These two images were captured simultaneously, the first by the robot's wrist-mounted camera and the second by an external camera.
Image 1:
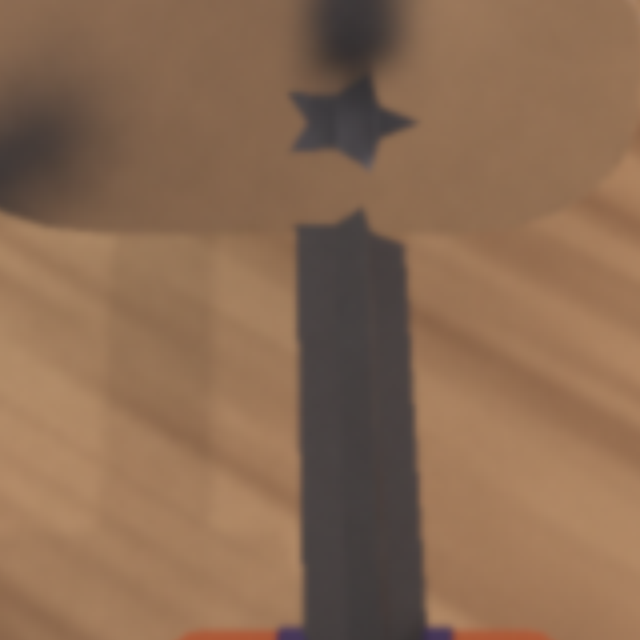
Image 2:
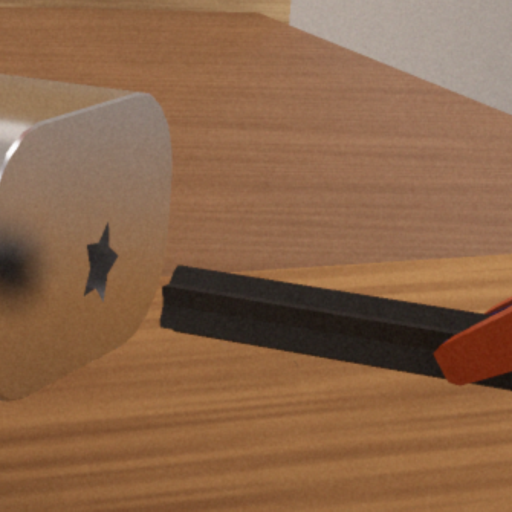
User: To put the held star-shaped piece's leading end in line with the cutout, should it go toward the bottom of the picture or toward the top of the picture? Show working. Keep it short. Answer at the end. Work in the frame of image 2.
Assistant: Leading end at (168, 300), cutout at (100, 264)
Gap along the axis ≈ 8.8 mm
Pushed straight in, it lands at (98, 287)
Its miss has a component of 23.1 px toward the bottom of the picture
Scale that way ≈ 8.57 px/mm
Offset = 23.1 / 8.57 = 2.7 mm
Final answer: Up
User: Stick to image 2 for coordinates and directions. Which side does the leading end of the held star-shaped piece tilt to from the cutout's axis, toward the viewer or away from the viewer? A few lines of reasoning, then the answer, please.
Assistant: If it were straight, the held star-shaped piece would be seen about 69° from end-on
It's seen about 71° from end-on
Its back end leans 71 - 69 = 2° away from the viewer, so its leading end points toward the viewer
Final answer: Toward
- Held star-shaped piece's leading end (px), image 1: (344, 241)
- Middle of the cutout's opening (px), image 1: (347, 122)
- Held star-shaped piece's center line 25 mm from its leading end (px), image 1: (355, 539)
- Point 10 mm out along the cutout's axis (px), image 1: (345, 227)
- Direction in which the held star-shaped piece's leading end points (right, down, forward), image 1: [-0.04, -0.69, 0.73]
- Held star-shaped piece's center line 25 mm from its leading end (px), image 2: (385, 336)
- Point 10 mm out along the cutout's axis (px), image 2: (180, 278)
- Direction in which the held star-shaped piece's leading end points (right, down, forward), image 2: [-0.87, -0.11, 0.48]
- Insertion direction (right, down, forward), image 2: [-0.85, -0.12, 0.52]
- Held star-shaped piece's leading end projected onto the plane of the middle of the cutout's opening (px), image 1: (346, 149)
